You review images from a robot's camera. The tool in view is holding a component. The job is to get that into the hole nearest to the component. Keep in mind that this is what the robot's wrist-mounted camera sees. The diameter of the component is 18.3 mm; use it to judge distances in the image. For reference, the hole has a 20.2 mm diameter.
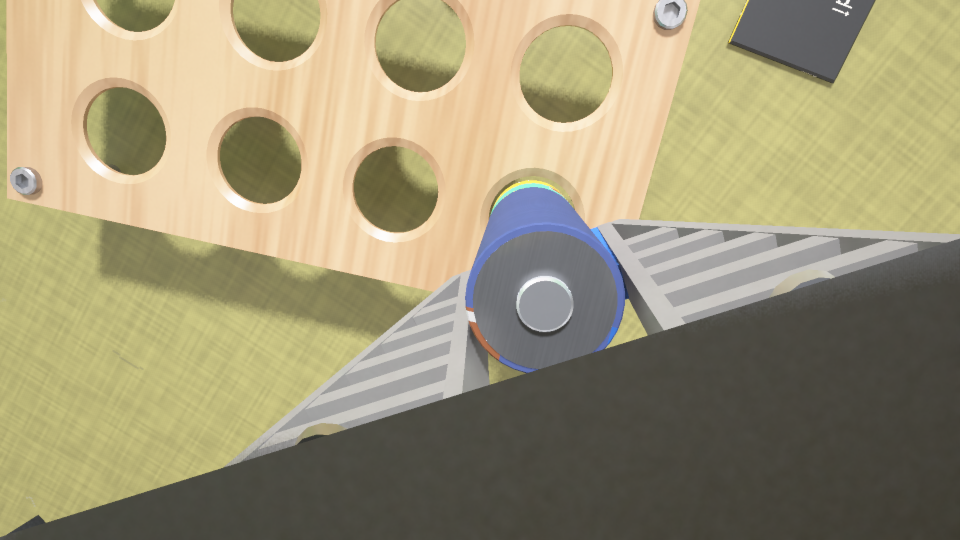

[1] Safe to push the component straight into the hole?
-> Yes. It's lined up and straight, so guide it straight in.
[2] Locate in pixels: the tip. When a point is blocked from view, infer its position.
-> (530, 220)
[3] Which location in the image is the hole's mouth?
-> (532, 220)
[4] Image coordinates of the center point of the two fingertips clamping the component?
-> (539, 262)
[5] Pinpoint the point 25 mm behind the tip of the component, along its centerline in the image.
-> (534, 240)
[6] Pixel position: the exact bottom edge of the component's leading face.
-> (530, 259)
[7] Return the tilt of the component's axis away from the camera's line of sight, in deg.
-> 8
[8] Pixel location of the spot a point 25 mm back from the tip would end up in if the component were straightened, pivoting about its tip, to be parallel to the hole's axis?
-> (534, 240)
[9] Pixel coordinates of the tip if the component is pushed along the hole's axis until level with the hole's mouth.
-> (530, 220)
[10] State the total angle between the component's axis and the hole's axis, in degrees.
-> 0
